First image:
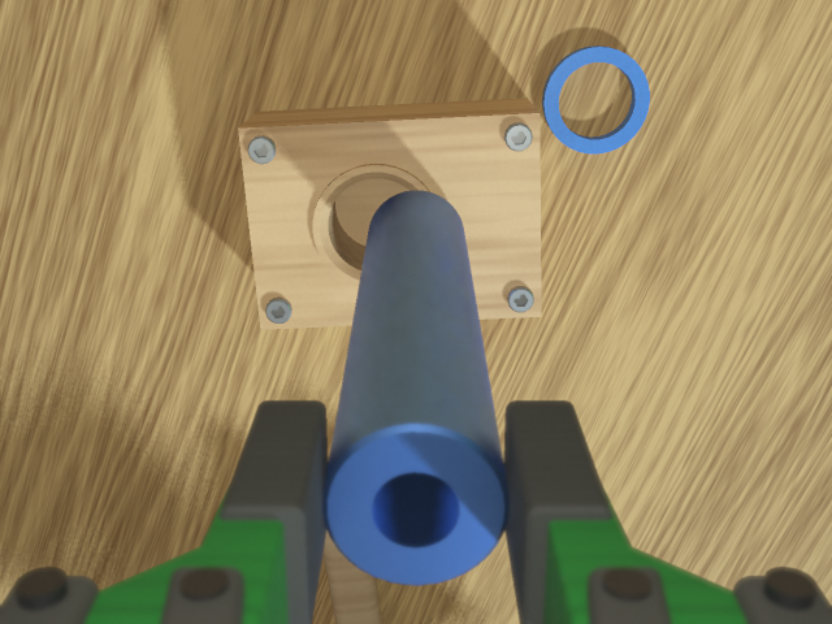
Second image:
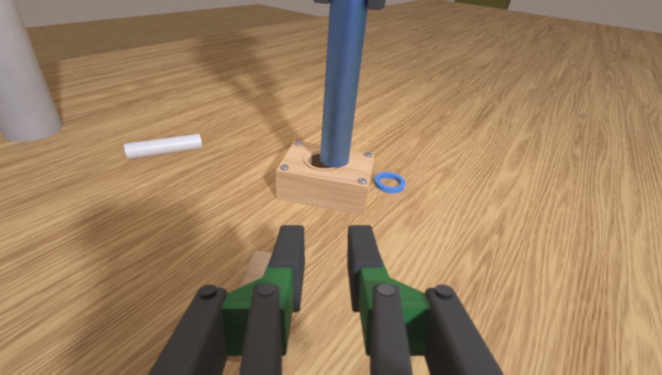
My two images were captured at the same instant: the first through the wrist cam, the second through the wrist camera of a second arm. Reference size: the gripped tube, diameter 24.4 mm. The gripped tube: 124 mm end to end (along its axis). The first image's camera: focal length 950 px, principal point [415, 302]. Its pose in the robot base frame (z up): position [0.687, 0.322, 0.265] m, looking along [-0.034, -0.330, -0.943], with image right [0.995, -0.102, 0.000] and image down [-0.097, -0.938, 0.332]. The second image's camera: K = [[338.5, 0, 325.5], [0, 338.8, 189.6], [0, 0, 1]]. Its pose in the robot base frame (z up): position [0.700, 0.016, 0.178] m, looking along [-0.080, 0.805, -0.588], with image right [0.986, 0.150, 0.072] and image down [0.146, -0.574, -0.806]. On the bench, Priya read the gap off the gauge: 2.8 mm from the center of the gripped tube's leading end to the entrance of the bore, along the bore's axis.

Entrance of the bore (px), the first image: [376, 228]
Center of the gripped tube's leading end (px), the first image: [416, 237]
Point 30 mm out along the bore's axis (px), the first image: [371, 263]
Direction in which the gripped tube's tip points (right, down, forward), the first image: [0.00, -0.35, 0.94]
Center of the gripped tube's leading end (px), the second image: [334, 159]
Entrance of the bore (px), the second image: [323, 159]
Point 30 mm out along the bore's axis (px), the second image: [325, 126]
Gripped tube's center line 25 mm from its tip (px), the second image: [337, 132]
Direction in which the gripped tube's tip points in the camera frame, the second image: [-0.07, 0.80, 0.60]
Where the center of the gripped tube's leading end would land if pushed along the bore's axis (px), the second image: [334, 162]
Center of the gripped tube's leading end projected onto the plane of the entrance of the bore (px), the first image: [416, 234]

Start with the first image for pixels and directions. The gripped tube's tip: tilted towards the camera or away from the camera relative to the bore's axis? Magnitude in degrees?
Towards, 1 degree

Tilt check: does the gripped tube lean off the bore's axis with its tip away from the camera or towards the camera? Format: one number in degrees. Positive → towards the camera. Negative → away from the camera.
1

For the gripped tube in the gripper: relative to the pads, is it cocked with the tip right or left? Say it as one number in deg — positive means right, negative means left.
0

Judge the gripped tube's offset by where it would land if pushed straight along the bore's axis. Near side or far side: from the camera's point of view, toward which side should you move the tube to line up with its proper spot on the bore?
Near side

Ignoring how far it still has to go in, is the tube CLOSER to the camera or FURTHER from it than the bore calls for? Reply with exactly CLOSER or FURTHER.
FURTHER

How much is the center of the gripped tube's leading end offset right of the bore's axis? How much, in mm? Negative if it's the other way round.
10

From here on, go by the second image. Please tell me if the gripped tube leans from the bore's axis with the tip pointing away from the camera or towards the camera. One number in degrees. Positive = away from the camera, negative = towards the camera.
1

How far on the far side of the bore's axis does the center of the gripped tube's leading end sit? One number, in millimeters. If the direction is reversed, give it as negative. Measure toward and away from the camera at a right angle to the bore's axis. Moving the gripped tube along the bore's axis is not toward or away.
-3

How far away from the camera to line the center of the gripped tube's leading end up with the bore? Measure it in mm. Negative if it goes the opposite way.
3
